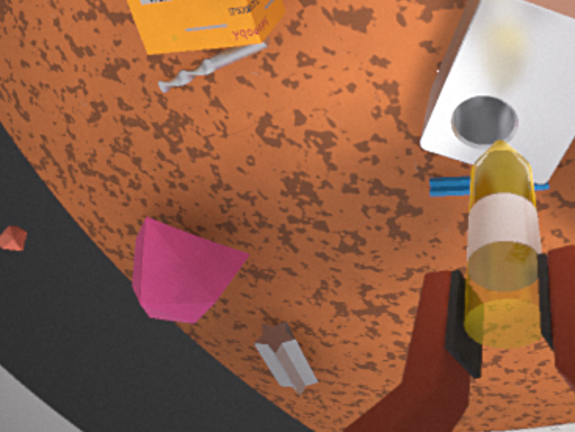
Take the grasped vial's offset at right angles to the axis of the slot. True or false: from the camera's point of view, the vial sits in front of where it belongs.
True

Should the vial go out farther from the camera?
Yes

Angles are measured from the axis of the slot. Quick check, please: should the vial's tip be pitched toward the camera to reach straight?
Yes

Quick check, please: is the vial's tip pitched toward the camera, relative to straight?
No

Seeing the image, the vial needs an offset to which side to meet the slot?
The left
